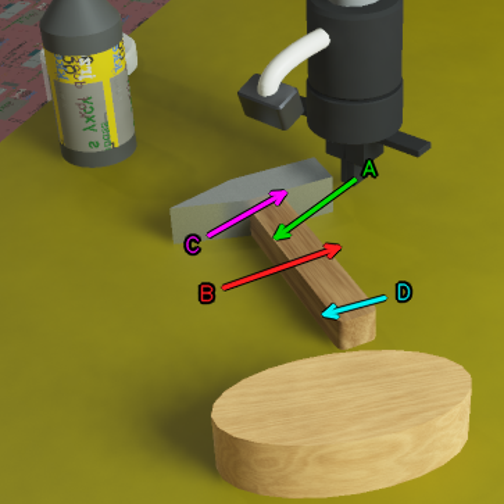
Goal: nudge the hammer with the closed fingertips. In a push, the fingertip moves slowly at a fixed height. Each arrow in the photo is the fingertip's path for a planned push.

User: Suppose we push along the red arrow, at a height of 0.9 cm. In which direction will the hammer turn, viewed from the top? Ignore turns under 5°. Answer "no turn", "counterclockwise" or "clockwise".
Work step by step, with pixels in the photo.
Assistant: The push goes from (224, 287) to (338, 247).
In the photo, it goes mostly right.
The center of mass is at (267, 205). Projected to the push's height, it's at (268, 212).
The push's line passes below the center of mass.
Pushing right, below the center of mass, turns it counterclockwise.
Answer: counterclockwise
